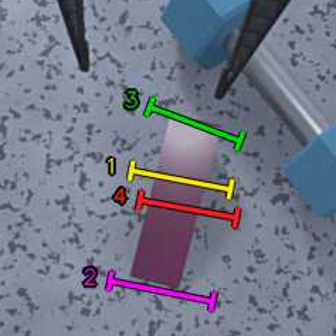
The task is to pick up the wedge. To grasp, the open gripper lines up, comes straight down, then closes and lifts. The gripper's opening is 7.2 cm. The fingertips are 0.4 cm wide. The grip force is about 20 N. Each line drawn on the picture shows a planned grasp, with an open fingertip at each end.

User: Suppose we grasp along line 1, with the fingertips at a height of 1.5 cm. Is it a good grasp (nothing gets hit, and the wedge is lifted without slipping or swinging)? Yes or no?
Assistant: Yes
